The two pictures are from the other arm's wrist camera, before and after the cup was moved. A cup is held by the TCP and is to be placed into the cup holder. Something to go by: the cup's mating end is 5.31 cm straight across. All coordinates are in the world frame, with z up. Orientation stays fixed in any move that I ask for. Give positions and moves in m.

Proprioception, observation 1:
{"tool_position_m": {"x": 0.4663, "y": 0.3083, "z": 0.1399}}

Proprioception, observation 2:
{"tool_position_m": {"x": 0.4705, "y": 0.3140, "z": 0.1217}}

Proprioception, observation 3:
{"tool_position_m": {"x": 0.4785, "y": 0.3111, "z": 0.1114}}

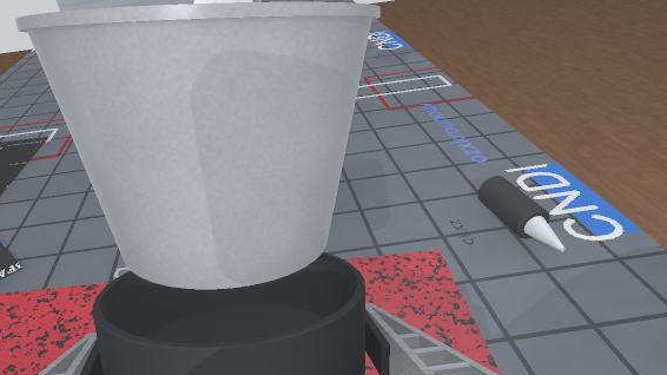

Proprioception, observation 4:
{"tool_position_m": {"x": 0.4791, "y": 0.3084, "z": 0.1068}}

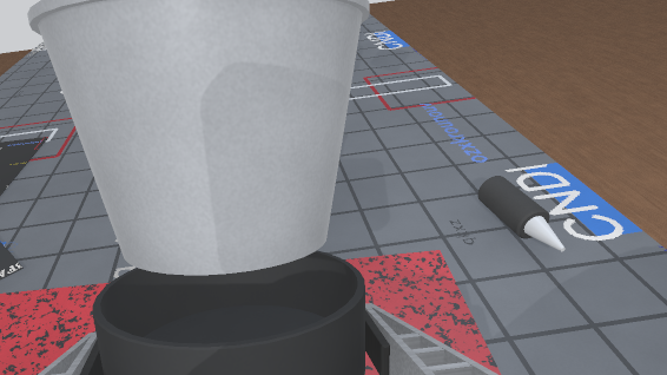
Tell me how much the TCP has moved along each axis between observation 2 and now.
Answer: {"x": 0.0086, "y": -0.0056, "z": -0.0149}
